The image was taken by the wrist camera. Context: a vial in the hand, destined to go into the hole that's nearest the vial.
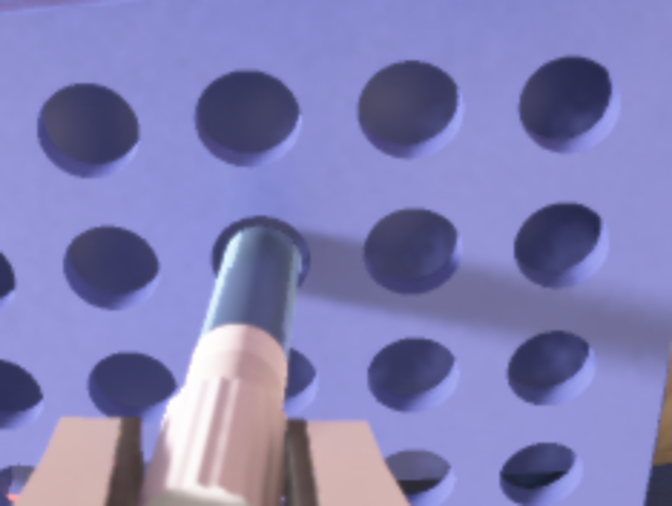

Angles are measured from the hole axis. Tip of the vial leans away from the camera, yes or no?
Yes

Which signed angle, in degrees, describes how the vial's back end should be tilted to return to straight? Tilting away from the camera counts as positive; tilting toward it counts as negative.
+7°

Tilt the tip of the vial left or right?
Left

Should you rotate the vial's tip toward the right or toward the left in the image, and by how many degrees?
Toward the left, 4°

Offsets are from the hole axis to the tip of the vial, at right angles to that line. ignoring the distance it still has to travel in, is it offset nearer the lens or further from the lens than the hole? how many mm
nearer the lens, 1 mm

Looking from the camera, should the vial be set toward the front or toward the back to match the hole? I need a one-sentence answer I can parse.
It should be set toward the back.

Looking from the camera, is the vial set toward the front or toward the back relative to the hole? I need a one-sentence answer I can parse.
It is set toward the front.
